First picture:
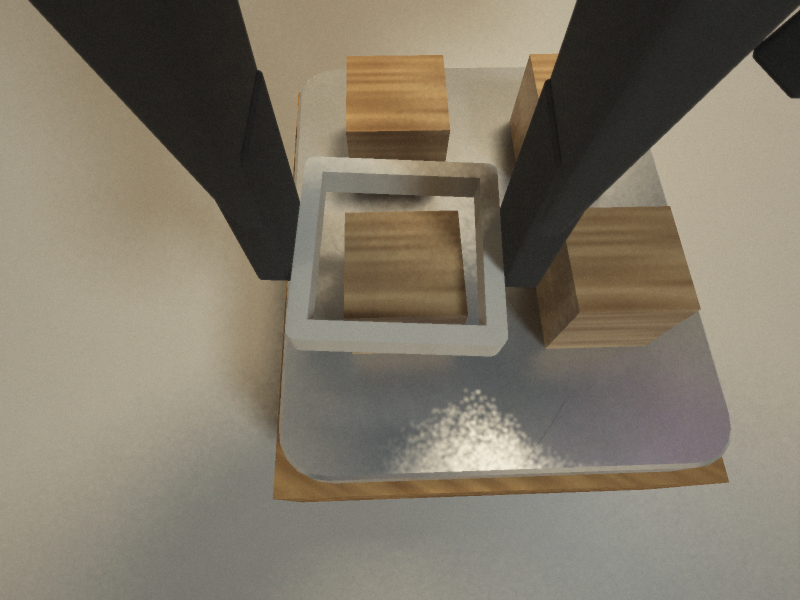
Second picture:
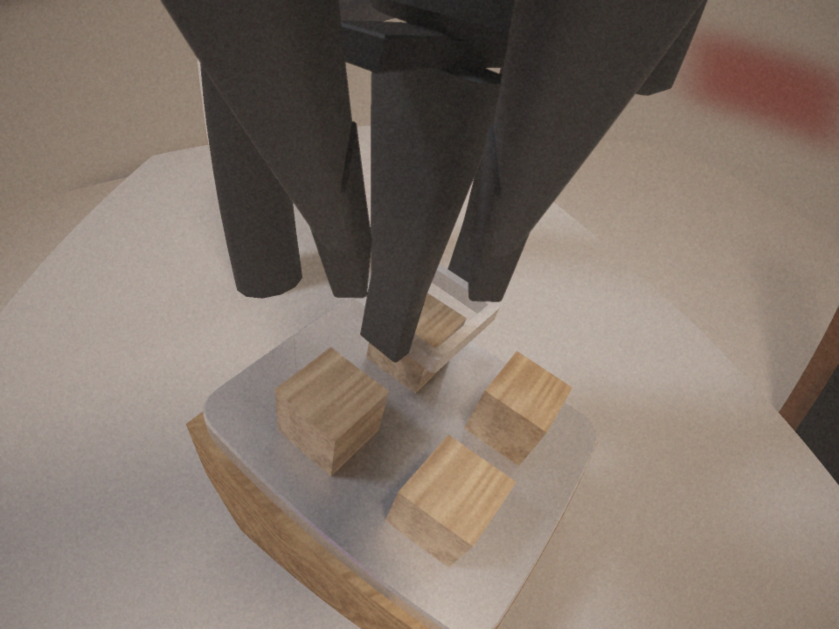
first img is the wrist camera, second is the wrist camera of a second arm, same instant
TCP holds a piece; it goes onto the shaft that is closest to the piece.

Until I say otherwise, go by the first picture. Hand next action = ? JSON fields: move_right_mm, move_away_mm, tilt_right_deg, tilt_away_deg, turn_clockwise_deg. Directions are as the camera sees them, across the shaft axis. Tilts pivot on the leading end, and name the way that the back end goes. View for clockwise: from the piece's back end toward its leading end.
{"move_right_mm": 1.0, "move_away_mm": 0.1, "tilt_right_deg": -1, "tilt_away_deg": 0, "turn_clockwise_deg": -3}
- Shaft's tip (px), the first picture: (403,261)
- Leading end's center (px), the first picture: (398,260)
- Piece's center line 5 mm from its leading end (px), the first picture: (399,247)
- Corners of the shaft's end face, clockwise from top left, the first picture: (344,212), (458,210), (468,315), (343,318)
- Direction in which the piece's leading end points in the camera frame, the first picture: [-0.03, 0.39, 0.92]
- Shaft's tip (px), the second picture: (421,316)
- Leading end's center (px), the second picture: (423,313)
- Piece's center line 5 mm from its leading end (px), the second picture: (427,302)
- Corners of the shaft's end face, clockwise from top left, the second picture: (374,314), (414,284), (466,318), (430,352)
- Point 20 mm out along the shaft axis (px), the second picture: (435,270)
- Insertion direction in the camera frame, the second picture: [-0.21, 0.71, 0.68]
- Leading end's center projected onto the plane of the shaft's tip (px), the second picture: (423,314)
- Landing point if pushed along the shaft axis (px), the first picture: (398,261)
